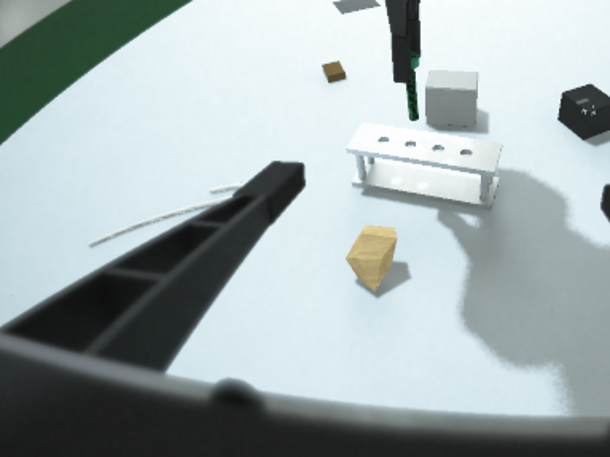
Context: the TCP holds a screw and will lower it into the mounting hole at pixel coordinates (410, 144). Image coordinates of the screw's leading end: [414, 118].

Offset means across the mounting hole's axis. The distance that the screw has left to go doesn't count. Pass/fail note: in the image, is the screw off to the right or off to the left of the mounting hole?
Off to the right

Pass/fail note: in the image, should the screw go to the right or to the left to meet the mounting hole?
To the left

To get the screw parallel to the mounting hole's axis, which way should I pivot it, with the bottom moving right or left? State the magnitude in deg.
left, 2 deg

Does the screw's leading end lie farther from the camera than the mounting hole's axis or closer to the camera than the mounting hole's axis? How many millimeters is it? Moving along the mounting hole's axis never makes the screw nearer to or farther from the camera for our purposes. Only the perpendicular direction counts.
farther, 8.1 mm

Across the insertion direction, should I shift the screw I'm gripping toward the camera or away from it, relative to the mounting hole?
I should shift it toward the camera.

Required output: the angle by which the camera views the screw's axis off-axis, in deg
51 deg

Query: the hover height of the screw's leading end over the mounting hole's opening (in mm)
12.4 mm

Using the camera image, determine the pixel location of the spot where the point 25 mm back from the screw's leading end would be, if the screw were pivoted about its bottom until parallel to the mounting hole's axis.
[412, 81]

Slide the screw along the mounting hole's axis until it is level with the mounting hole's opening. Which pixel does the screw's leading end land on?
[414, 135]
